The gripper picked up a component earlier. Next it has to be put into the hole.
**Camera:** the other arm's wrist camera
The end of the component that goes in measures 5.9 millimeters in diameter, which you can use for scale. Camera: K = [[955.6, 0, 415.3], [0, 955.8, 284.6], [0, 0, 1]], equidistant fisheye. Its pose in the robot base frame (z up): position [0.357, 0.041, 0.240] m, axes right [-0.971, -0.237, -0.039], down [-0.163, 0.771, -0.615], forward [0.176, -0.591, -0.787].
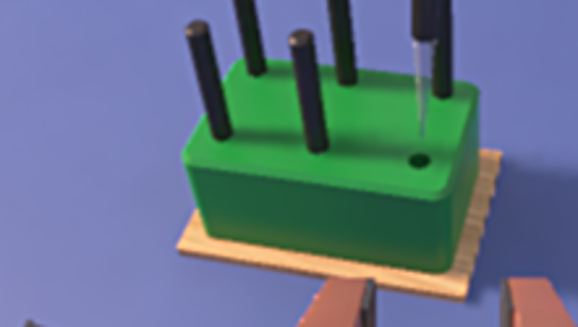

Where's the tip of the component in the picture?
[422, 136]

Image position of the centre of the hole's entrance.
[419, 161]

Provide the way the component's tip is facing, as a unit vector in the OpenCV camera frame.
[-0.01, 0.69, 0.72]

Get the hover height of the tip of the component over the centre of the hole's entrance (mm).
10.1 mm

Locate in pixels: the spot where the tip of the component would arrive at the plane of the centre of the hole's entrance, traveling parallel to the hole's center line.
[423, 161]

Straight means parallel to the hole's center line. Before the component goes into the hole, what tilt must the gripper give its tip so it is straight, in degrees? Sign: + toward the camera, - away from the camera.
-6°

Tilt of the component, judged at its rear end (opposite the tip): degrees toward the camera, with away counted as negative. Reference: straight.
-6°

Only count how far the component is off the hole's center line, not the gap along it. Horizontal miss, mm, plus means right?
1.2 mm

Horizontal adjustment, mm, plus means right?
-1.2 mm

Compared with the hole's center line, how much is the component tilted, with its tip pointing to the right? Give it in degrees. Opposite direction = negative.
-3

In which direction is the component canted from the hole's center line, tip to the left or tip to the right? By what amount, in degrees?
Left, 3°

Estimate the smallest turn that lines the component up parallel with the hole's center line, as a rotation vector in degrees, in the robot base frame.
[-6, 1, 0]

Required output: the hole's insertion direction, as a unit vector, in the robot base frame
[0.00, 0.00, -1.00]

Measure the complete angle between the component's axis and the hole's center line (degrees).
7°
